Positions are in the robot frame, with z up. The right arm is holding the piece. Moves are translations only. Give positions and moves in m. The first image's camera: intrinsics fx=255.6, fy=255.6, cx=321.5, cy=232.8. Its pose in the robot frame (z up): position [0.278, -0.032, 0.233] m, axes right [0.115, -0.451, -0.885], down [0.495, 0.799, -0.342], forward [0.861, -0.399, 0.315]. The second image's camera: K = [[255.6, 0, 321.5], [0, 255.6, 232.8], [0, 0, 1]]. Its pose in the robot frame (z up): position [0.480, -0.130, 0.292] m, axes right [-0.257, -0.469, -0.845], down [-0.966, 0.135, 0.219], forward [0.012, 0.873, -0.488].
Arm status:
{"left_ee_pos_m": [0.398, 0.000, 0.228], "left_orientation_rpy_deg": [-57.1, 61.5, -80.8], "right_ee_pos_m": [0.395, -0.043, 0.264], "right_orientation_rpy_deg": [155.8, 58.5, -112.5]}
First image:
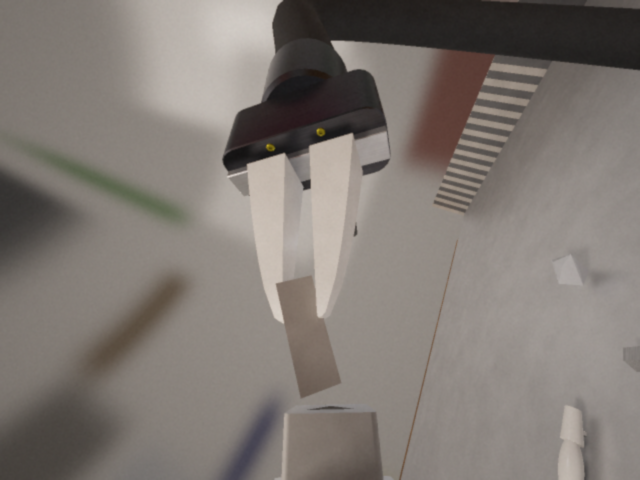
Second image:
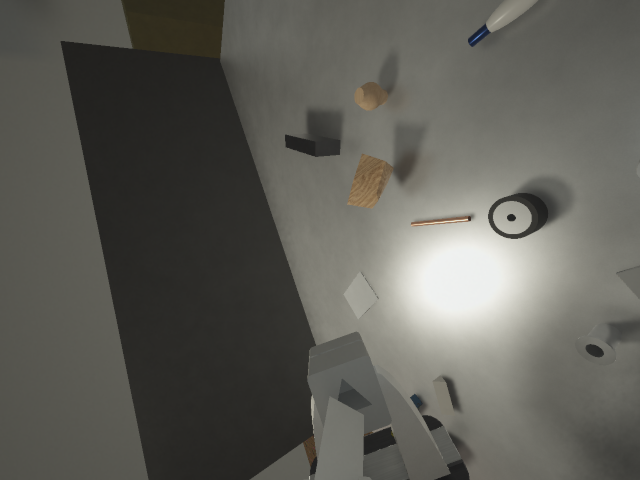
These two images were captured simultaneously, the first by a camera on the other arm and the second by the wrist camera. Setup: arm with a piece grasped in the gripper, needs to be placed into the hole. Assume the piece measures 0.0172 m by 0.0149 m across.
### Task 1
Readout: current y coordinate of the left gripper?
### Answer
0.000 m
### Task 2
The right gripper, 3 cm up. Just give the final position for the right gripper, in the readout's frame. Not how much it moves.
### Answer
[0.395, -0.043, 0.294]
